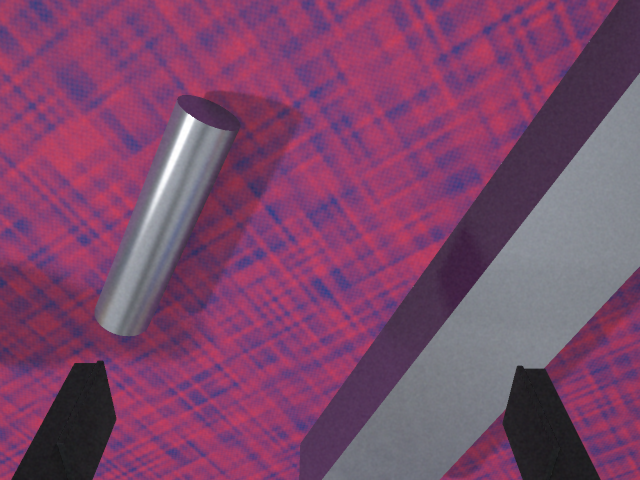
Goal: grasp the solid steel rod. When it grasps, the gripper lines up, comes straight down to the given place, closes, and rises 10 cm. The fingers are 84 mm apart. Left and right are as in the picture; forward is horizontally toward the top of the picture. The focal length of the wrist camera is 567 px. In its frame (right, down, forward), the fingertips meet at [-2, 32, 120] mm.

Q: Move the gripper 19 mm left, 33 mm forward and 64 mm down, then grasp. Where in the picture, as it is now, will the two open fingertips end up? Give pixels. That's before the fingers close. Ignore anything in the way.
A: [93, 136] and [393, 141]

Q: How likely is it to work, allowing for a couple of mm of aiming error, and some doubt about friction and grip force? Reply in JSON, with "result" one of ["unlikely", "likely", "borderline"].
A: {"result": "borderline"}

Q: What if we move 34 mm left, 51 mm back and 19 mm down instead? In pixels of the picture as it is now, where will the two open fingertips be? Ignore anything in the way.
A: [45, 473] and [340, 476]

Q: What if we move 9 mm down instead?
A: [124, 359] and [496, 364]
